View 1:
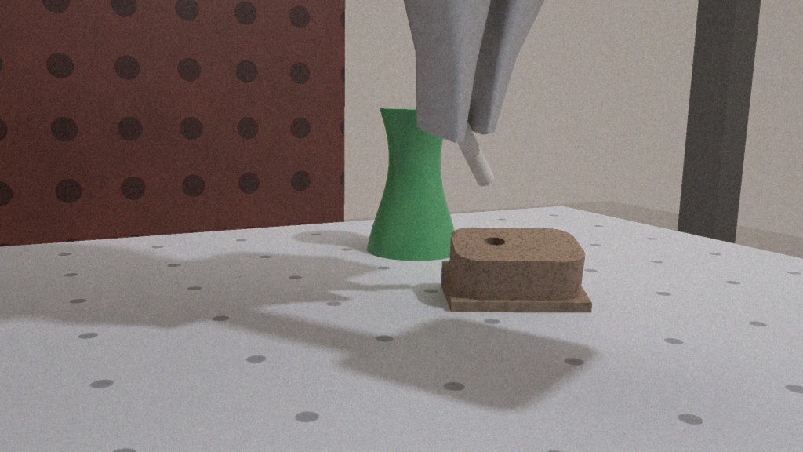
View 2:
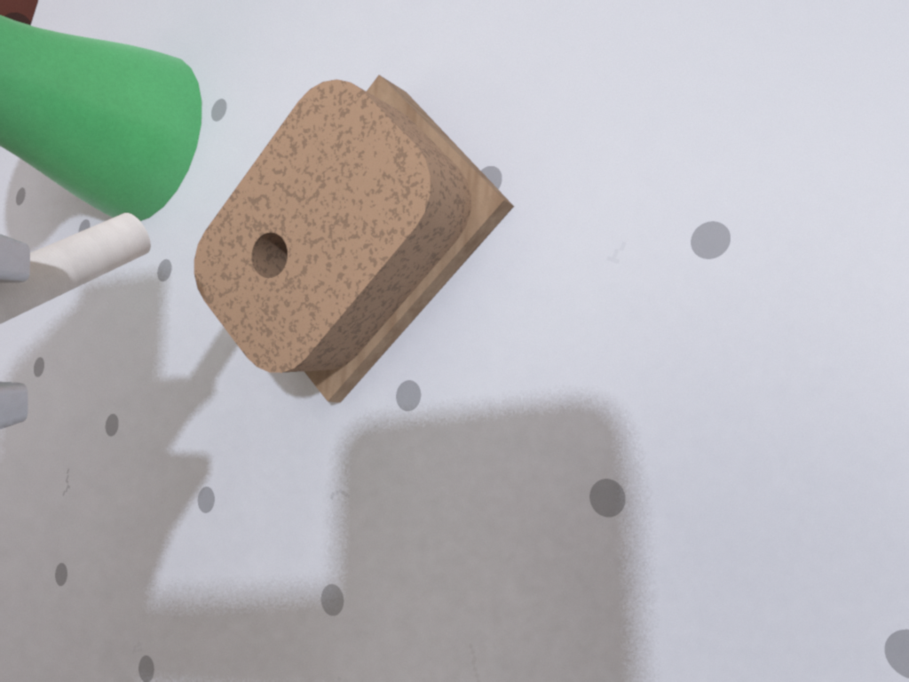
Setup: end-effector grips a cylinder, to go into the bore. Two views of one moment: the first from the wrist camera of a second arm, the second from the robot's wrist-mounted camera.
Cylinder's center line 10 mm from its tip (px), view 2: (64, 265)
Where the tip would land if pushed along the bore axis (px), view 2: (238, 250)
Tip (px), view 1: (485, 180)
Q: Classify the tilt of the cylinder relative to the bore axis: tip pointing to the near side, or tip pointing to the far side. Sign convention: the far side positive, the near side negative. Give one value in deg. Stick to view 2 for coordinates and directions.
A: -6
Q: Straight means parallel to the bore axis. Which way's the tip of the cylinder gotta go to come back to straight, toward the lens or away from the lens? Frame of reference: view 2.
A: Away
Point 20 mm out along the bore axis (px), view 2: (162, 237)
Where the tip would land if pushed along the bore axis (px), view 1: (481, 235)
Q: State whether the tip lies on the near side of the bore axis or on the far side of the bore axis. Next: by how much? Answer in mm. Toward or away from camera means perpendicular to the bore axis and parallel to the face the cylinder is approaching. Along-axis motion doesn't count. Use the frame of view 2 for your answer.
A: 5.9 mm to the far side
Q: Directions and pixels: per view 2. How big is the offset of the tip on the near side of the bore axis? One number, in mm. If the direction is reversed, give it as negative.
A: -5.9
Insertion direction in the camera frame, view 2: [0.43, 0.00, 0.90]
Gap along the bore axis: 19.0 mm
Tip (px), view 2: (135, 233)
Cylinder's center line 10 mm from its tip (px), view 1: (474, 156)
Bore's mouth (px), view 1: (494, 241)
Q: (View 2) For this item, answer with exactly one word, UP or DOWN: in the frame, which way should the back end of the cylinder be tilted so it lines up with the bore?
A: UP
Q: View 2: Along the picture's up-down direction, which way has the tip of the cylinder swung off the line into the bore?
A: Upward
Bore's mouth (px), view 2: (269, 255)
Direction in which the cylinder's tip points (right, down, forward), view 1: [0.43, 0.72, 0.54]
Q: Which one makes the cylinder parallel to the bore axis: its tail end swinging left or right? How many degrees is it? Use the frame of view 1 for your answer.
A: 25° right
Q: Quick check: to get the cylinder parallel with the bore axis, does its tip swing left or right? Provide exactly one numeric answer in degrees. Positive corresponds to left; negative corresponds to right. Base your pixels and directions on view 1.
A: 25
